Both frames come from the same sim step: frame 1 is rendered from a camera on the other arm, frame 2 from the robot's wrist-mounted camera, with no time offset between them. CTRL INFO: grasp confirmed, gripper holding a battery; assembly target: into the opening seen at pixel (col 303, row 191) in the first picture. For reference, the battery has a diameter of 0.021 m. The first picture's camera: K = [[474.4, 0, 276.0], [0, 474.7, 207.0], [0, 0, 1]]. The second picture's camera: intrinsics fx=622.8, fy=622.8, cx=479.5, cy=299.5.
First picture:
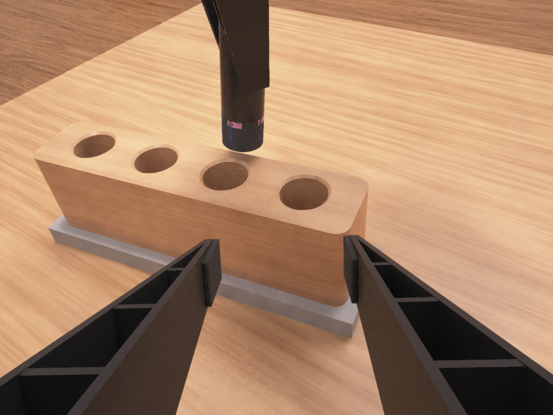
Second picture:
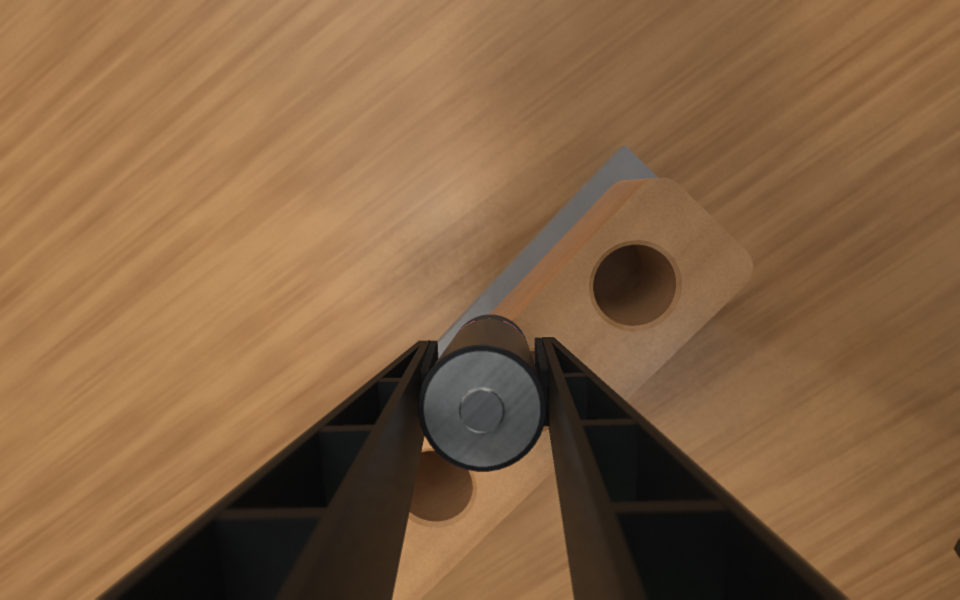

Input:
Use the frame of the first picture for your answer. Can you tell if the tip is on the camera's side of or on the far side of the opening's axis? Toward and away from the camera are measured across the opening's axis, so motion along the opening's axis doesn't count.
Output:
far side
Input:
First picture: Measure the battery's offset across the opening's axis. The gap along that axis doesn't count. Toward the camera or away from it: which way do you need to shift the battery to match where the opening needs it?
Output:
Toward
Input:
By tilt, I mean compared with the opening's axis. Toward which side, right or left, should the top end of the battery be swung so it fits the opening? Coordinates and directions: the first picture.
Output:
left
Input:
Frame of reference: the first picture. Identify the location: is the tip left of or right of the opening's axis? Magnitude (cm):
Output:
2.7 cm left
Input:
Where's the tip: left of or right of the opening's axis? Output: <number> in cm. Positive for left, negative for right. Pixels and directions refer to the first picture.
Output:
2.7
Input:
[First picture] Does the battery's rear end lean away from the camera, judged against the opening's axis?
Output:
yes
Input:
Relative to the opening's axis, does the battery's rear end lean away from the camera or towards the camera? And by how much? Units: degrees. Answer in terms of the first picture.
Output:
2° away
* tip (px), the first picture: (242, 141)
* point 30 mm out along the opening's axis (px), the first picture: (301, 138)
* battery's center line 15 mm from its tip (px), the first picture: (242, 115)
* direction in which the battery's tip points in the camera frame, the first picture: [-0.05, 0.76, 0.65]
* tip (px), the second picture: (490, 352)
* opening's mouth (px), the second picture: (635, 286)
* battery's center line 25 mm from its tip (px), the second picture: (488, 366)
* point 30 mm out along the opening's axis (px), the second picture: (661, 306)
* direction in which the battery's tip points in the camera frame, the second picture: [0.04, -0.05, 1.00]
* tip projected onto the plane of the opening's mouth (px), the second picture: (491, 344)
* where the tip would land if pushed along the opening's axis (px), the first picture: (244, 154)
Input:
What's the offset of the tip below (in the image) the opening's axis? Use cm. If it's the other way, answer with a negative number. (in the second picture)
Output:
1.7
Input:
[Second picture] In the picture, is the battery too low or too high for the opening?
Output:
It's too low in the picture.
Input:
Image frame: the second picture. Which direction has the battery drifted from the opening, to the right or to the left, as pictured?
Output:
It has drifted to the left.
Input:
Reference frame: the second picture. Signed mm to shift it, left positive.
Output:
-40 mm
